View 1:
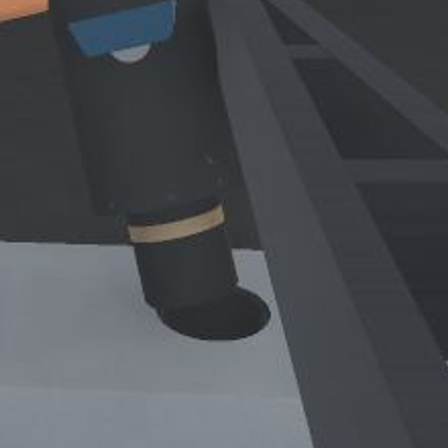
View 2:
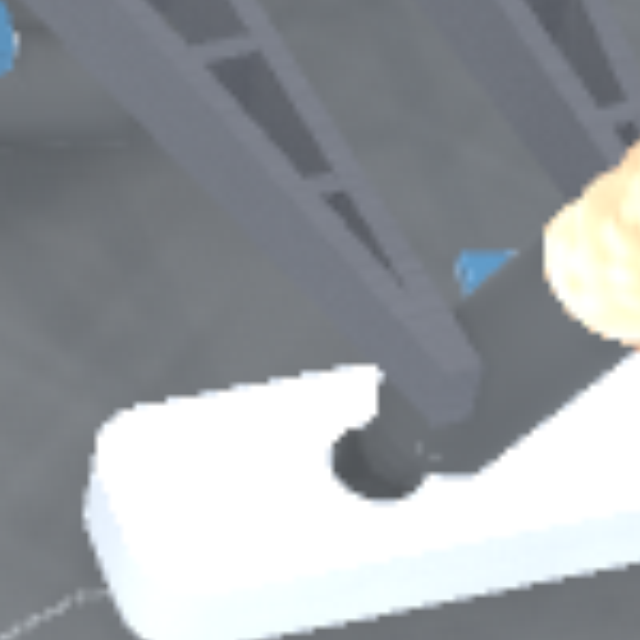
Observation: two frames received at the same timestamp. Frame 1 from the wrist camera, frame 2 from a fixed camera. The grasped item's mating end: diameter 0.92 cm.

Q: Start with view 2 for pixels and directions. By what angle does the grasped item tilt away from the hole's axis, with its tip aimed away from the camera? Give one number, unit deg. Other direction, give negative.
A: +5
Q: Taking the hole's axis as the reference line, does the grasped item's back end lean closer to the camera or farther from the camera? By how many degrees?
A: closer, 5°
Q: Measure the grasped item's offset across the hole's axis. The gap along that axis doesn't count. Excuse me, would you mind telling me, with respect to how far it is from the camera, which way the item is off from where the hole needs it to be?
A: Too far from the camera
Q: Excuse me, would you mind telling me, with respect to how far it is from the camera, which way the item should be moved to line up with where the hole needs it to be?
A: Nearer the camera
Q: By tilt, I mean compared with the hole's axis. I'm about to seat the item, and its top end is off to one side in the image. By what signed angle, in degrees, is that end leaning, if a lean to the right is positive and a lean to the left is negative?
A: 20°
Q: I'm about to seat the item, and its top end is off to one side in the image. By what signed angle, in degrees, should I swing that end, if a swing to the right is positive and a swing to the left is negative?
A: -20°
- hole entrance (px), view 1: (213, 310)
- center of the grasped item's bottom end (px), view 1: (192, 294)
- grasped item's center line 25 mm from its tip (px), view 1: (133, 38)
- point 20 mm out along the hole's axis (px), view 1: (217, 112)
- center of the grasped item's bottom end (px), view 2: (396, 449)
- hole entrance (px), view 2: (377, 463)
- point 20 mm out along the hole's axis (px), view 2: (412, 349)
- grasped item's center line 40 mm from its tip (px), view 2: (593, 286)
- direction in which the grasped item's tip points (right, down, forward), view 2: [-0.33, 0.40, 0.85]
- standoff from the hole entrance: 0.0017 m
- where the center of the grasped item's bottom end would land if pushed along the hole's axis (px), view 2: (393, 458)
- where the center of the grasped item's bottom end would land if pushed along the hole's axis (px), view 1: (192, 310)
